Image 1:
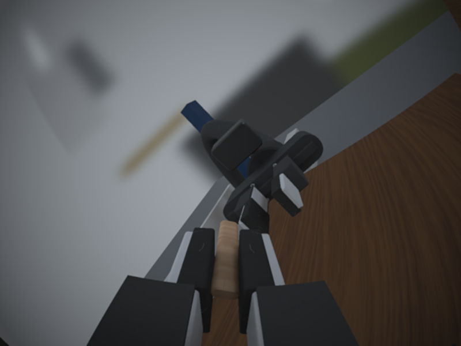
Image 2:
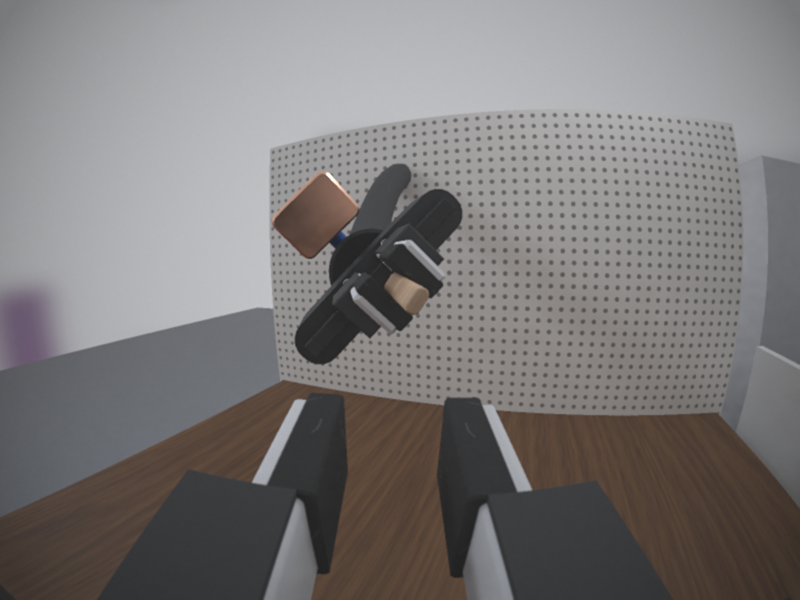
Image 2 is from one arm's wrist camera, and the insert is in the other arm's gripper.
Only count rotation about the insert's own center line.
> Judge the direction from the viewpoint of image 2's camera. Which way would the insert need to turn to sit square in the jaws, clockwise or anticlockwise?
Clockwise
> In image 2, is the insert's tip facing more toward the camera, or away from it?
Toward
